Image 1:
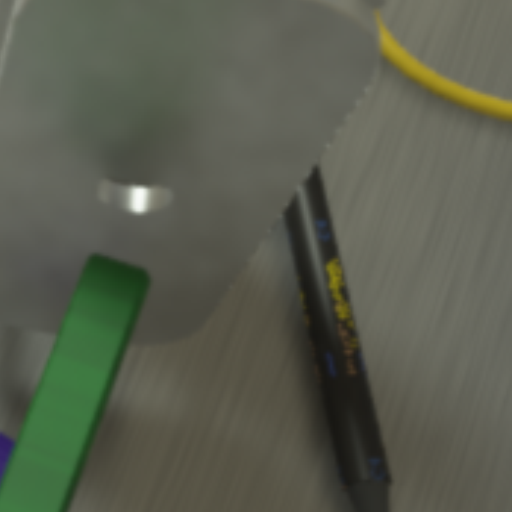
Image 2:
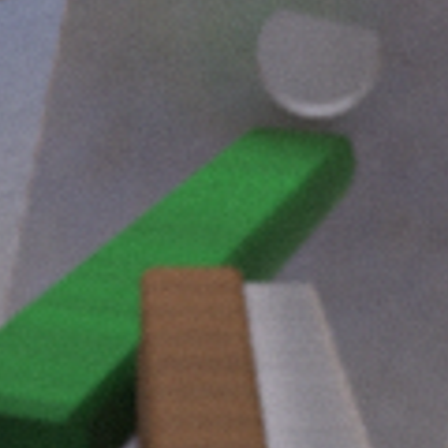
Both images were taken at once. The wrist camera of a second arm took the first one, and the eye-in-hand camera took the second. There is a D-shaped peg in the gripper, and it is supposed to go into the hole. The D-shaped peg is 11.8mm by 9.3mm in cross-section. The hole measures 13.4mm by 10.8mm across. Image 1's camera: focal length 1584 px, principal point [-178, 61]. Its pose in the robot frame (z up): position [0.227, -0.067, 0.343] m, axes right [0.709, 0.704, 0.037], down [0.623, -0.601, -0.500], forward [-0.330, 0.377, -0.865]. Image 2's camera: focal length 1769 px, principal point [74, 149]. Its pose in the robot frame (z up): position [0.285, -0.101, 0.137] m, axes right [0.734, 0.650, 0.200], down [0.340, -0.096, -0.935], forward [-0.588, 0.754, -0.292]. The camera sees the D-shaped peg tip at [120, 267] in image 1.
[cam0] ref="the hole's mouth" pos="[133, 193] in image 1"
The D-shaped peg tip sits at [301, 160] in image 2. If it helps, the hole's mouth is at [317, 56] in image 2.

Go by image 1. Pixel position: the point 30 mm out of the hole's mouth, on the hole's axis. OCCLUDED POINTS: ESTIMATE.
[118, 356]

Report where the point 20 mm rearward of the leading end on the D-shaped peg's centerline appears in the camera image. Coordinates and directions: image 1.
[82, 367]

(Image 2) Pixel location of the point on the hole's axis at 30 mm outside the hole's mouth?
[320, 128]

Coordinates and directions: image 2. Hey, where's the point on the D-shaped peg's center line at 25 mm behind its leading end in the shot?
[238, 219]

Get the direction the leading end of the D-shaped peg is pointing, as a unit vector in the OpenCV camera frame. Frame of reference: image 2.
[0.34, -0.21, 0.92]

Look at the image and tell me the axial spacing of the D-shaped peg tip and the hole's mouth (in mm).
10

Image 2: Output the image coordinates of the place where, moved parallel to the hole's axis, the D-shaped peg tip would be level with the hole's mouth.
[301, 134]

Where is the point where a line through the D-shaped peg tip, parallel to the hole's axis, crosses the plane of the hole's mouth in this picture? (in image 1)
[125, 215]

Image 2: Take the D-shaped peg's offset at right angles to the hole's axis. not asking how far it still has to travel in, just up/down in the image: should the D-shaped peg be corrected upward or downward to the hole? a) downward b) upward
b

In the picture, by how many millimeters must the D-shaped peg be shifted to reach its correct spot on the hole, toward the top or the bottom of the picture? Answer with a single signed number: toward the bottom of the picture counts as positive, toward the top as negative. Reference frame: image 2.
-9 mm

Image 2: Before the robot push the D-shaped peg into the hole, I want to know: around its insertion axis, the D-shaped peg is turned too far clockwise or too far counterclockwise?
Too far counterclockwise

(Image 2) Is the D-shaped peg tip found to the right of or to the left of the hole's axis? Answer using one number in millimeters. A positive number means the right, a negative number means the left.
-1

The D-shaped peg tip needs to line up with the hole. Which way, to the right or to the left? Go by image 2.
right

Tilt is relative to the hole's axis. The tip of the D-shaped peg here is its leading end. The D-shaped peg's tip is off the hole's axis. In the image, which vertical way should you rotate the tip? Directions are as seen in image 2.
Up

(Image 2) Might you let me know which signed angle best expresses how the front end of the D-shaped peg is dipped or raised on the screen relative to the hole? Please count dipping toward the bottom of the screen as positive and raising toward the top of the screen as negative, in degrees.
+3°

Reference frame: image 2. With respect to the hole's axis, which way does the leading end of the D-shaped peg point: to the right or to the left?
right

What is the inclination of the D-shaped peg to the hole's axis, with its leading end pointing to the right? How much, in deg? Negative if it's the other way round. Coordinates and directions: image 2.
13

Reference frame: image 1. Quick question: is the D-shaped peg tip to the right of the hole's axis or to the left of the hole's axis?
left

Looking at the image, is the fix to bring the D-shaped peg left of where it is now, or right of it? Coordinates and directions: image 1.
The fix is to bring it right.
